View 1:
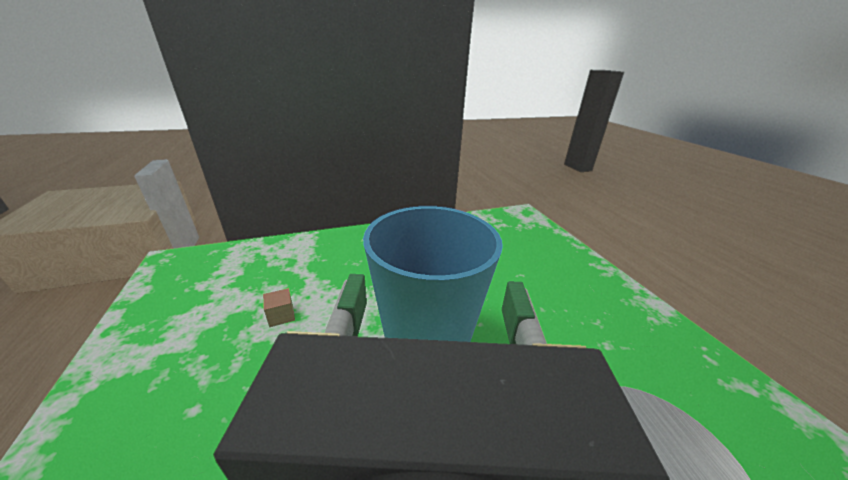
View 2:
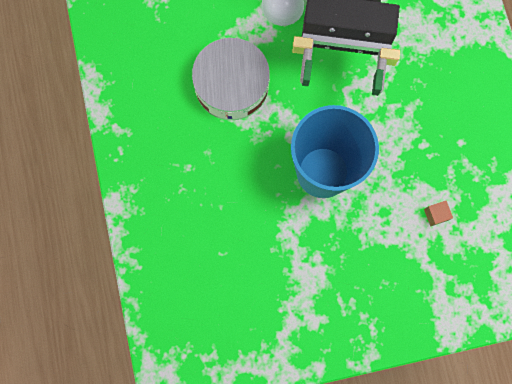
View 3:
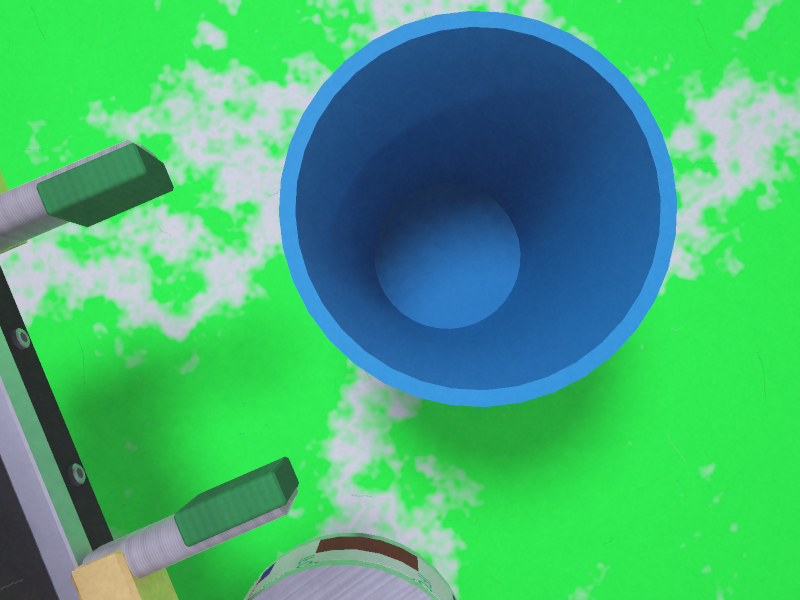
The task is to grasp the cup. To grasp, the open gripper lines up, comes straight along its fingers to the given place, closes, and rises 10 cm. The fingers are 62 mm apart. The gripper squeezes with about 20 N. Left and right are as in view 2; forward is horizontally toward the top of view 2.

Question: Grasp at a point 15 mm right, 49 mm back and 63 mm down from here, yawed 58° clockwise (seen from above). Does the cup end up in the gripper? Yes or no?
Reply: No
